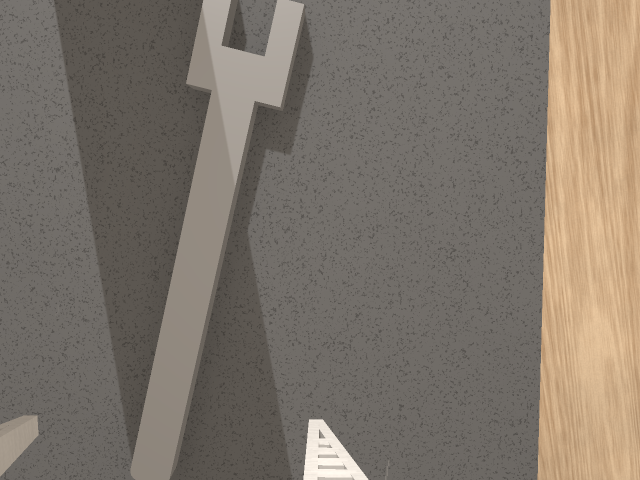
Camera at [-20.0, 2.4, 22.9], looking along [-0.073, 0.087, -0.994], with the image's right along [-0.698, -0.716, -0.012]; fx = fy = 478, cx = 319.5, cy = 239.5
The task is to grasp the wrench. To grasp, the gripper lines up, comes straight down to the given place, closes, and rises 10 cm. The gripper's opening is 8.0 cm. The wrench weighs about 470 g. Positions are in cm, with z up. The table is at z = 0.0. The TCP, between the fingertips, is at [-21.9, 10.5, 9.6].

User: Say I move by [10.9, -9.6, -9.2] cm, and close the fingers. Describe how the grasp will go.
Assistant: A finger hits the wrench on the way in.

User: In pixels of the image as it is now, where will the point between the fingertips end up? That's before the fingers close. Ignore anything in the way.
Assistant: [209, 18]

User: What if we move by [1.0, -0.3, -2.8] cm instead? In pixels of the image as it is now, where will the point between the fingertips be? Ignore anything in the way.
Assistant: [183, 362]

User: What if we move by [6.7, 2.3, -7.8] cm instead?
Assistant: [86, 273]

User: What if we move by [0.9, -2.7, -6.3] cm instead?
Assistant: [250, 294]

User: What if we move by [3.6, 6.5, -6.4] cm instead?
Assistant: [57, 395]

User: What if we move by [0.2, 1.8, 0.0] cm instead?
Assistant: [125, 463]

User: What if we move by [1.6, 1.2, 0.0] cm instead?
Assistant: [105, 417]
